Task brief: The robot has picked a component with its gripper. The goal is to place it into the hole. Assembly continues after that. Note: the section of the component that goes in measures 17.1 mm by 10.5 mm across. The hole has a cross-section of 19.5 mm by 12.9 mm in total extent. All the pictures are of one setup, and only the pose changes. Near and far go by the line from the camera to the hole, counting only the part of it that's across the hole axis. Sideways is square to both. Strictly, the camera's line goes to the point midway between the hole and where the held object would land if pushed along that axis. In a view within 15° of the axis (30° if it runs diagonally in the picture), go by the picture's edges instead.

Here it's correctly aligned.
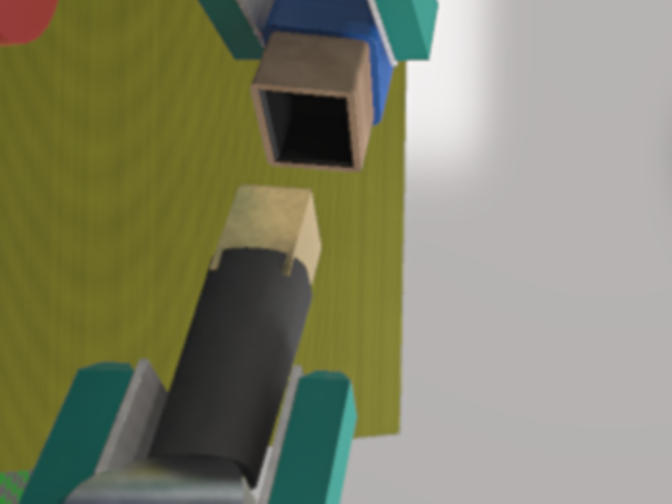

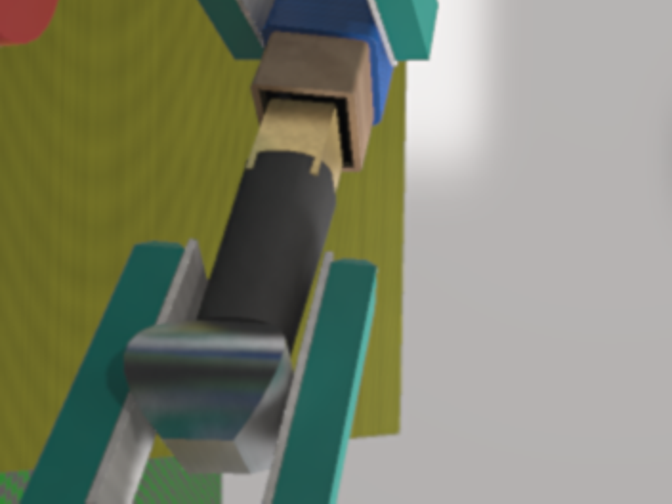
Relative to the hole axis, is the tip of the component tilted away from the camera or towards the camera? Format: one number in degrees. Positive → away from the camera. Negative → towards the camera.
0.0

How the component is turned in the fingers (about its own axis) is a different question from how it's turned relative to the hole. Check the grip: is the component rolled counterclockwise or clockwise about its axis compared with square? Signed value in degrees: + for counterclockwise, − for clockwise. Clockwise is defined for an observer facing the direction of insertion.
3.7

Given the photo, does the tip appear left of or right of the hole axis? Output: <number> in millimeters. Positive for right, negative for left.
0.0

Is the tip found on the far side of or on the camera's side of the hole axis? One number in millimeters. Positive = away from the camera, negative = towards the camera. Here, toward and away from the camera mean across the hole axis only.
-0.2

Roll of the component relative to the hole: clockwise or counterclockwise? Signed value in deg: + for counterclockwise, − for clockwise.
0.0

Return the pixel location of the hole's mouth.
[309, 131]

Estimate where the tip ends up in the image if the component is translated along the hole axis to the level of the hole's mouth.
[309, 130]

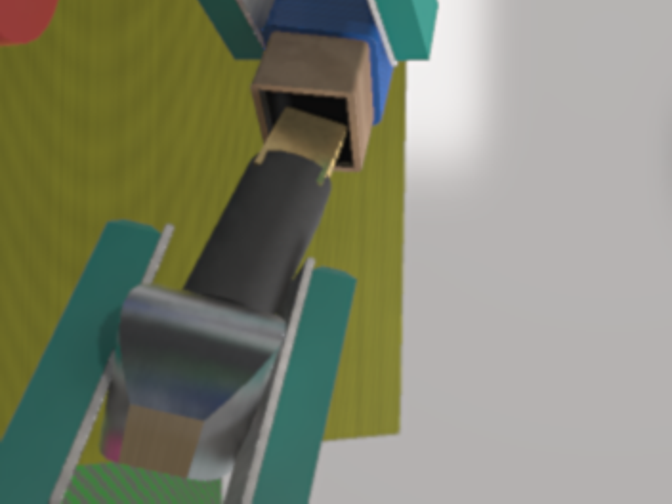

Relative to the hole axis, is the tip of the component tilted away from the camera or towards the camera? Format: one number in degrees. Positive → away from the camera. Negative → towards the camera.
10.6

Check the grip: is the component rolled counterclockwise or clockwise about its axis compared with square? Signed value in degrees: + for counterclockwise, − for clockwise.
6.1

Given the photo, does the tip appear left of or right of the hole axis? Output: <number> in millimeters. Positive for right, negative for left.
0.5

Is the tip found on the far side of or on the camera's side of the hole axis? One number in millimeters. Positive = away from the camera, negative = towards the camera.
2.4

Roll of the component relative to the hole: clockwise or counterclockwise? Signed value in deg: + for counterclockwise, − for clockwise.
-14.7

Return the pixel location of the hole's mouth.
[309, 131]

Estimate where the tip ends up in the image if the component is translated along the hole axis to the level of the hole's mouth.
[310, 139]

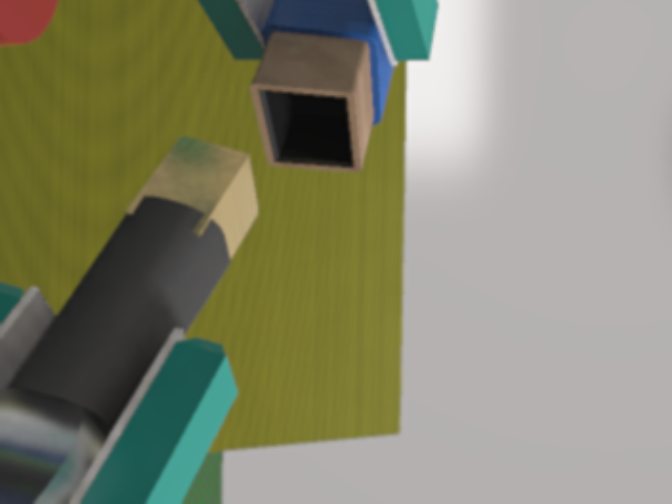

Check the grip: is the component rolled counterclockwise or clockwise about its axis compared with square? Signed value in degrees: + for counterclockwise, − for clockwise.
0.0

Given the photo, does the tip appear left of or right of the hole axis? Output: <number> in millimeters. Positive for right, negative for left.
-10.6

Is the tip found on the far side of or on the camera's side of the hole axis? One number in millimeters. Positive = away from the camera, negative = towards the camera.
-0.1

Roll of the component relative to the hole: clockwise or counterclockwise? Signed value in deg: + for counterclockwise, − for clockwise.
-3.8

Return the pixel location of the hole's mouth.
[309, 131]

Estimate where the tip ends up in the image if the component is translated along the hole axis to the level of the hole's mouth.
[246, 114]

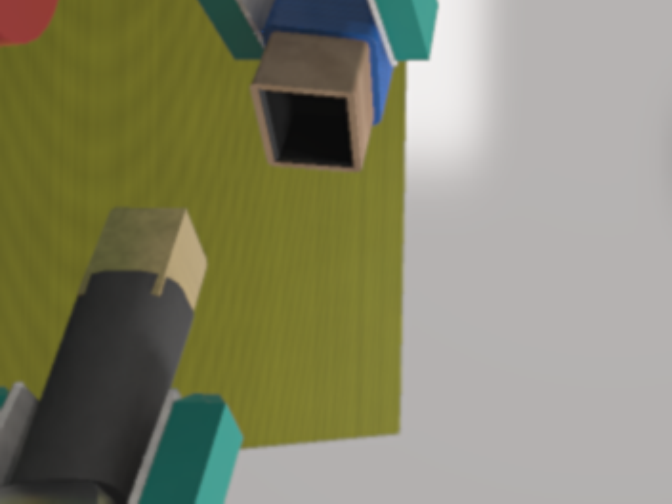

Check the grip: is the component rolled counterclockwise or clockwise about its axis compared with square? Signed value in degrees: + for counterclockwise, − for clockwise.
0.0

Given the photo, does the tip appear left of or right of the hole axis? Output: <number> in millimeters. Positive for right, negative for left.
-16.0

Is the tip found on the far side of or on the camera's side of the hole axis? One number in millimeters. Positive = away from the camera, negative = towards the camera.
12.2

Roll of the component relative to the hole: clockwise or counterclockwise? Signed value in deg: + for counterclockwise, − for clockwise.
0.0

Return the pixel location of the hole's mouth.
[309, 131]

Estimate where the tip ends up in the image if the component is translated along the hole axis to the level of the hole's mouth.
[201, 143]

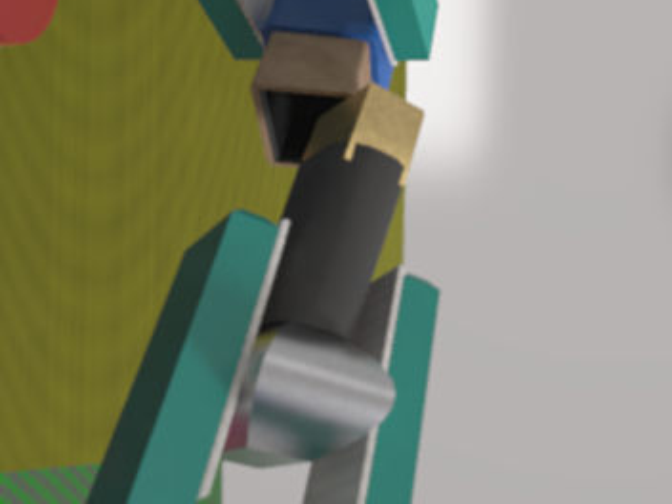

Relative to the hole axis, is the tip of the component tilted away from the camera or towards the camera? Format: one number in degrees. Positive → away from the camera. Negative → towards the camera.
-7.8

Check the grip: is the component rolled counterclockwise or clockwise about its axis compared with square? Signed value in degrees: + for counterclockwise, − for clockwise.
0.1

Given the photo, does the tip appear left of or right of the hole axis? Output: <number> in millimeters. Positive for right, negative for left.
9.2

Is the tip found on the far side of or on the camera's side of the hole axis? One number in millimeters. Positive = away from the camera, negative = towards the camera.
-11.0

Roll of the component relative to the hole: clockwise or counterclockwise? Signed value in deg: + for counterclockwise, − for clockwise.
-35.2

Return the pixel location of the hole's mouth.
[309, 131]

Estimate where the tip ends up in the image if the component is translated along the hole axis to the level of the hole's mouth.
[373, 106]

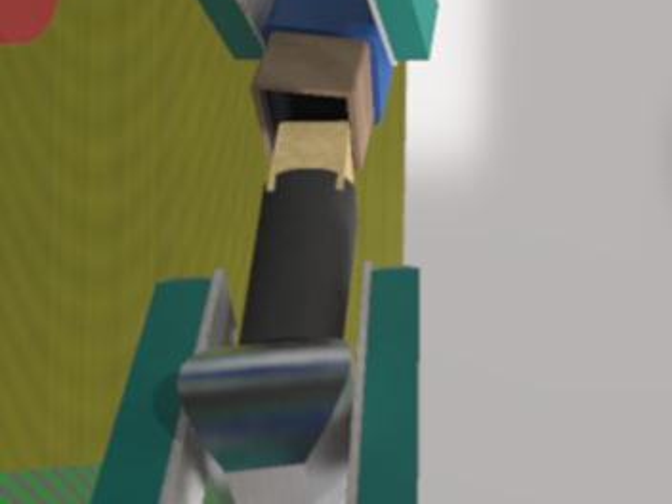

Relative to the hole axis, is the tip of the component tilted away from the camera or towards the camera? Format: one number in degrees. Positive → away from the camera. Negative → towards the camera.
8.3

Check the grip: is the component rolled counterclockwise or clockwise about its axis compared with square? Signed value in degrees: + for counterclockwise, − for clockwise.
0.0

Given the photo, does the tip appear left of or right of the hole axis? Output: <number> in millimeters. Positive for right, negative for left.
2.7

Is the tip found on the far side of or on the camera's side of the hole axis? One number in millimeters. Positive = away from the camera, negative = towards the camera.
-3.8

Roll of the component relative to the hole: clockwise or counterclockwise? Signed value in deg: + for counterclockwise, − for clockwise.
0.0

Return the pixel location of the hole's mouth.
[309, 131]

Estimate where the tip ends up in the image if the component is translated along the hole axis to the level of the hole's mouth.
[328, 122]

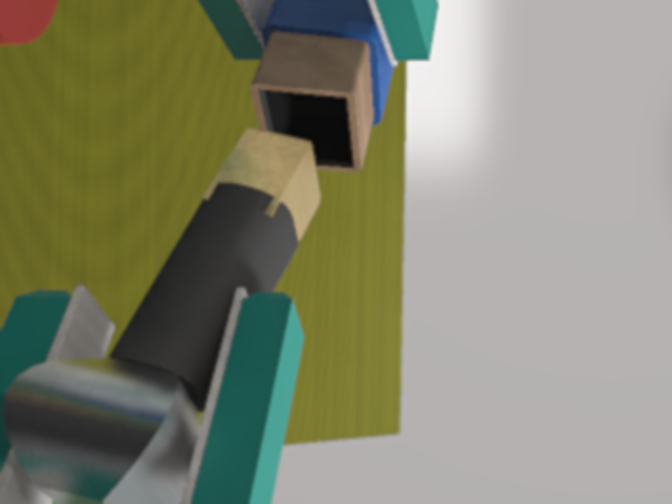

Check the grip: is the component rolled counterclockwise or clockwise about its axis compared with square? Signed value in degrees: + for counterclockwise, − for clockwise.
0.0

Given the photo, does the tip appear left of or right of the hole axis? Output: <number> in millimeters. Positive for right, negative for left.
-1.8

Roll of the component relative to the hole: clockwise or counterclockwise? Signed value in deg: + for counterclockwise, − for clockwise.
0.0

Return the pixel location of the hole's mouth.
[309, 131]

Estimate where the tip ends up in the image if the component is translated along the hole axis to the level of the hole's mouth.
[297, 130]
